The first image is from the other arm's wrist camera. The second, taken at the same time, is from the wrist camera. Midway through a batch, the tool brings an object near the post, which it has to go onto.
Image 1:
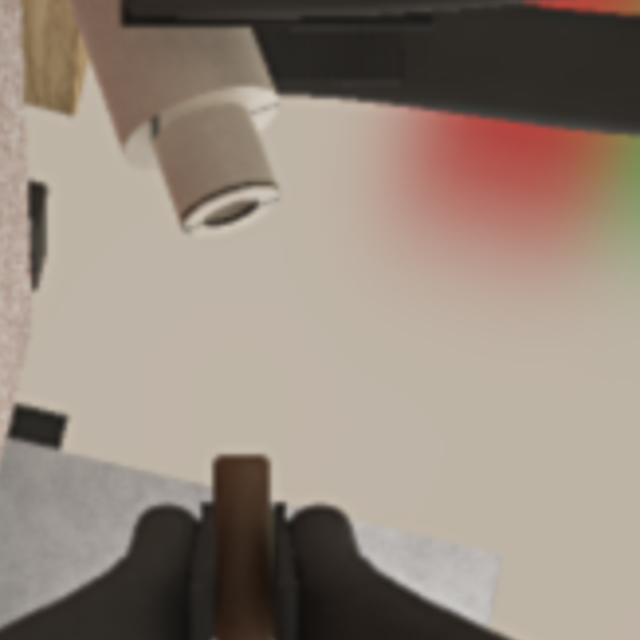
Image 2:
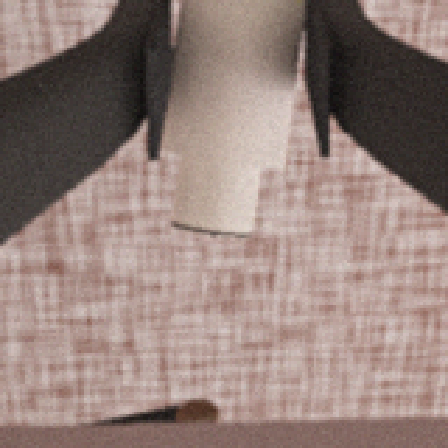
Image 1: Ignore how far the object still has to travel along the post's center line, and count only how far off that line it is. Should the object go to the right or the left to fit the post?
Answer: It should go to the right.

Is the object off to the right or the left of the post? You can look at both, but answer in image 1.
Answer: It's off to the left.

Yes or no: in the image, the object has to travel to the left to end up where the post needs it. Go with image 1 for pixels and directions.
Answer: No

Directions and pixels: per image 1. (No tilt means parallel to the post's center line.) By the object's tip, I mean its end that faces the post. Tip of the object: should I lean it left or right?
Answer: Left.

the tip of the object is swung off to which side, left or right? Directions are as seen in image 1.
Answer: right

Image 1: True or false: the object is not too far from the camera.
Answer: False

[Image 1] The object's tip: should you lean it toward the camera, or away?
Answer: away

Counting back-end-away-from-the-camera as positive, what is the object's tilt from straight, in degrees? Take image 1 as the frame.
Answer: 8 degrees
